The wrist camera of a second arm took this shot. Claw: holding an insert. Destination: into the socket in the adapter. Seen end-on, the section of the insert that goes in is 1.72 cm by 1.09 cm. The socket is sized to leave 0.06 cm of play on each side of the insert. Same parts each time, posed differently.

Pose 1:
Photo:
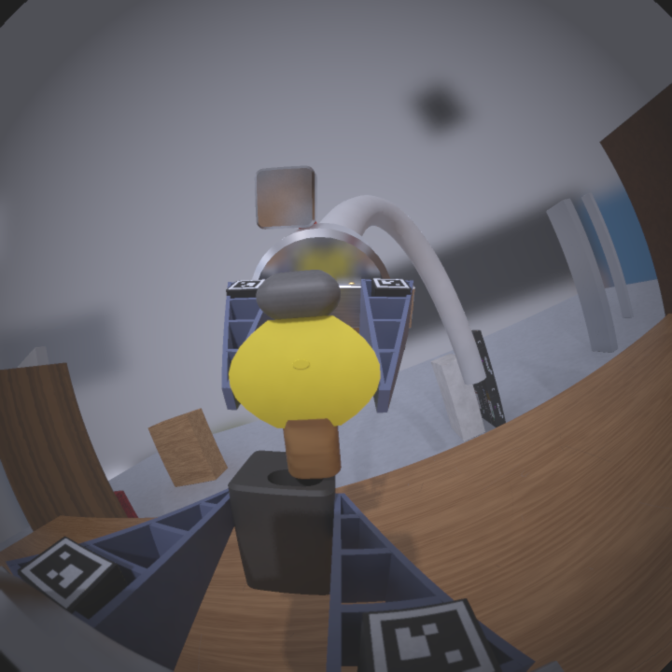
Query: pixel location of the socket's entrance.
(295, 477)

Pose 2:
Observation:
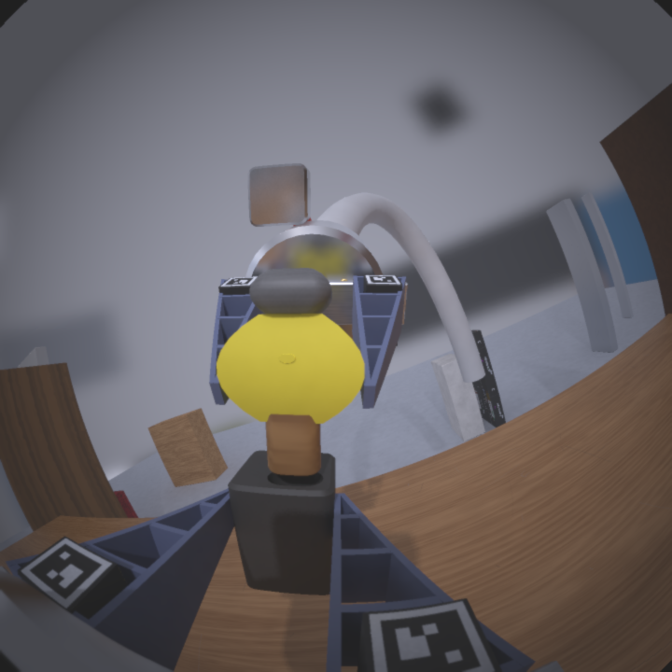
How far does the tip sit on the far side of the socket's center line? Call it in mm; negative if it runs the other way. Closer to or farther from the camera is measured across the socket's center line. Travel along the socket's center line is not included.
0
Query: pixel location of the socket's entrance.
(295, 477)

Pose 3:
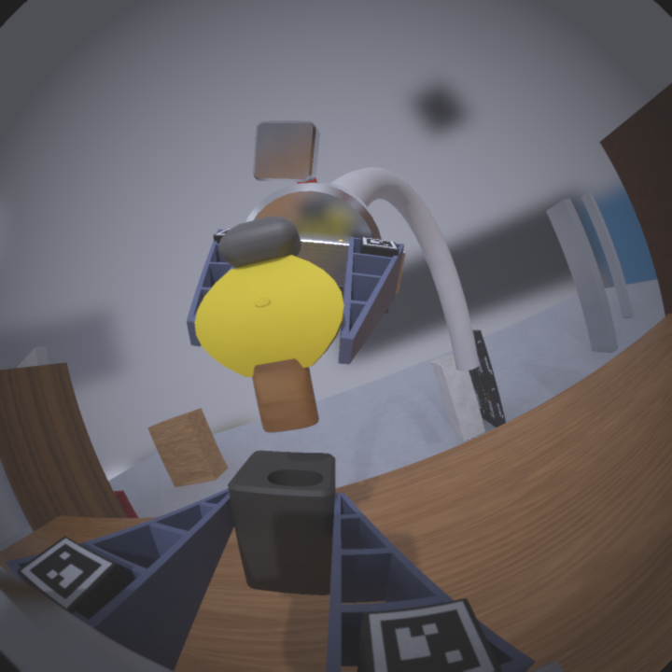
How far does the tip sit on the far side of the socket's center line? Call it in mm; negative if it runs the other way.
-4
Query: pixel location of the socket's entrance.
(295, 477)
